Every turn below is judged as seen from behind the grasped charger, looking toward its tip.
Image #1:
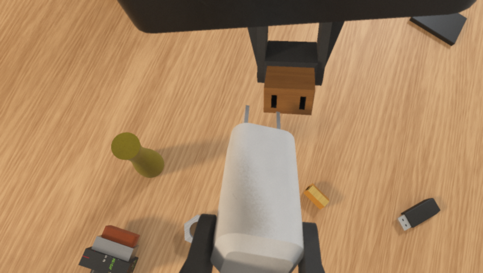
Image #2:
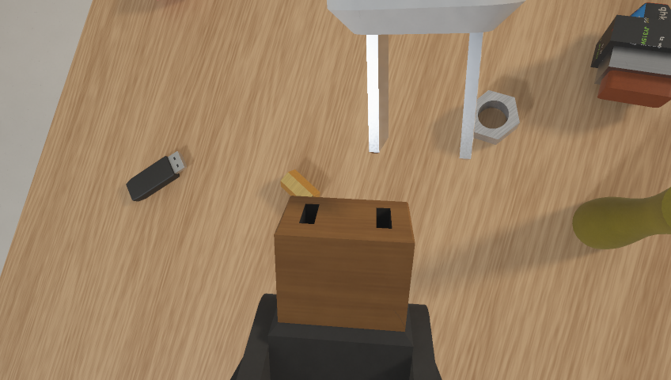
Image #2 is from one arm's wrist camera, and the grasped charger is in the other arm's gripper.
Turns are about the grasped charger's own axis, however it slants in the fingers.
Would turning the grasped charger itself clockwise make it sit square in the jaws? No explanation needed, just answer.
no
